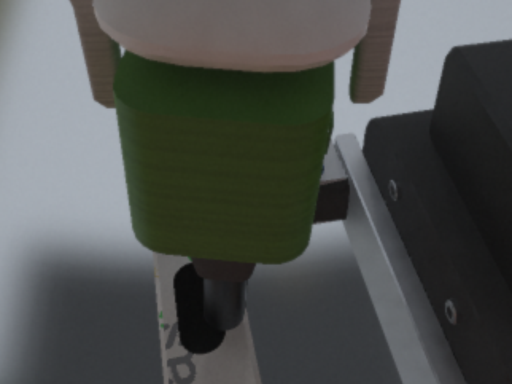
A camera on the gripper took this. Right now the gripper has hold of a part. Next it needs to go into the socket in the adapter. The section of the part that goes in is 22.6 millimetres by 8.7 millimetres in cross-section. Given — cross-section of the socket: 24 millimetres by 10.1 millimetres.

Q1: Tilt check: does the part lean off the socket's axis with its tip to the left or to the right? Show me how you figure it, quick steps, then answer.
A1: Tip at (227, 287)
50 mm back along its center line: (232, 113)
If it were straight, that would be at (192, 116)
The difference has a component of 39.6 px to the right
At about 6.06 px/mm, that's 39.6 / 6.06 = 6.5 mm
Its back end leans asin(6.5 / 50) = 7° that way, so its tip points to the left
So: Left
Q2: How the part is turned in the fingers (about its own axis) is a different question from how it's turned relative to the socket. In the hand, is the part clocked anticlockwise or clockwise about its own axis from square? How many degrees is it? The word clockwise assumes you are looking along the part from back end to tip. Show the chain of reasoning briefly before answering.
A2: Across its tip, its midline runs from (209, 285) to (246, 289)
Square in the fingers, that would run from (208, 287) to (246, 287)
So it's rolled about 6° clockwise
So: 6 degrees clockwise
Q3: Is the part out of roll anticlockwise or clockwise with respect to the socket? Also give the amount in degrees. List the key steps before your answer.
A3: Across its tip, its midline runs from (209, 285) to (246, 289)
Matched to the socket, that would run from (209, 289) to (246, 285)
So it's rolled about 15° clockwise
So: 15 degrees clockwise
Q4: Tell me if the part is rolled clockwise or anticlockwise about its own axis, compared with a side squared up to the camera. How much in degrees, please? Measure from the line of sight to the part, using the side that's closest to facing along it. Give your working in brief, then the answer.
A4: Across its tip, its midline runs from (209, 285) to (246, 289)
Square to the camera, that would run from (208, 286) to (246, 287)
So it's rolled about 5° clockwise
So: 5 degrees clockwise
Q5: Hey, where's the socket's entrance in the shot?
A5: (198, 305)
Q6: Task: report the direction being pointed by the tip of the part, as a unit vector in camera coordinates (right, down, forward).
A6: [-0.02, 0.71, 0.70]
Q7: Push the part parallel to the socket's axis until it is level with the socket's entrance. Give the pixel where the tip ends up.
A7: (229, 294)
